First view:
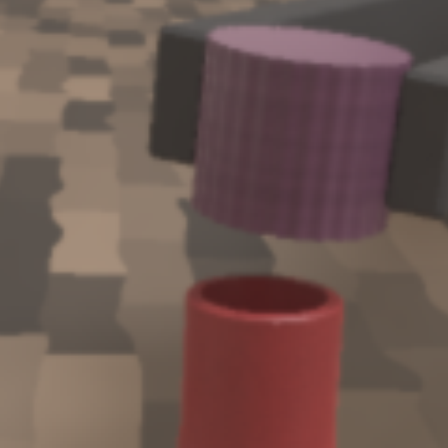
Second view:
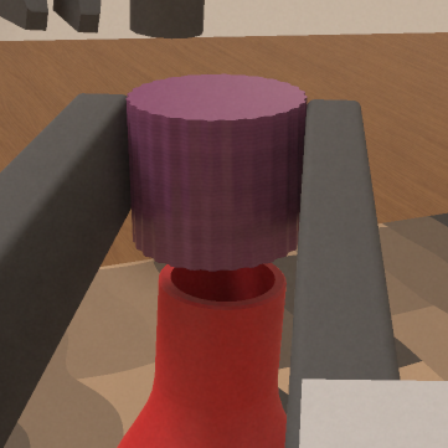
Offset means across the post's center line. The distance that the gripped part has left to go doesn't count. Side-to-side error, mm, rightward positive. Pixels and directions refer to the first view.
2.7 mm
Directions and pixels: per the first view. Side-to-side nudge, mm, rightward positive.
-2.7 mm
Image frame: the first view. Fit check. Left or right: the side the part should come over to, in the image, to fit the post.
Left
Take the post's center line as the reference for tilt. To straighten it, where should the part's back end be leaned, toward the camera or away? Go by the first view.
It should be leaned away from the camera.
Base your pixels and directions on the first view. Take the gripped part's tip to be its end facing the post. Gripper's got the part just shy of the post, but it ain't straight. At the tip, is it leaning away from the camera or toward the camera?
Away
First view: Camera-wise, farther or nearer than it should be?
Farther
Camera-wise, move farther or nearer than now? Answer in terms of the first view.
Nearer
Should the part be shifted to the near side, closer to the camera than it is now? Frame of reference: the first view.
Yes
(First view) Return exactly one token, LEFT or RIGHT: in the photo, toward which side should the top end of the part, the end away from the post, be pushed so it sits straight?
LEFT
